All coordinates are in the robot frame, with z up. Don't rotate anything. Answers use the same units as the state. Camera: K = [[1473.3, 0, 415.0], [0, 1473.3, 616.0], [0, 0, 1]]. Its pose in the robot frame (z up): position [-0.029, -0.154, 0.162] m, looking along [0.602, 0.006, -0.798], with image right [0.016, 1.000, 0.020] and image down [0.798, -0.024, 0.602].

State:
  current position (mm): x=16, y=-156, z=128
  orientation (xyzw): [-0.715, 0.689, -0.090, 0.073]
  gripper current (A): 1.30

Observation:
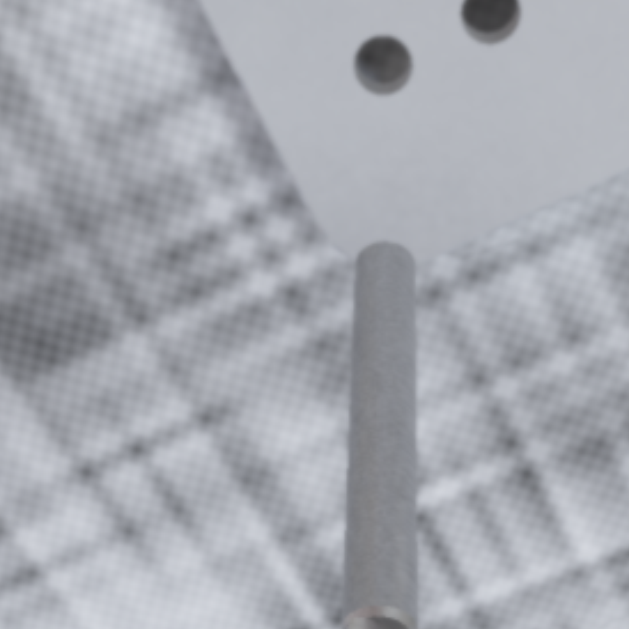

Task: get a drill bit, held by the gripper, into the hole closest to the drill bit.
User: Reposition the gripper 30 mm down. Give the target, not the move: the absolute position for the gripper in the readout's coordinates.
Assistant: x=16, y=-156, z=98
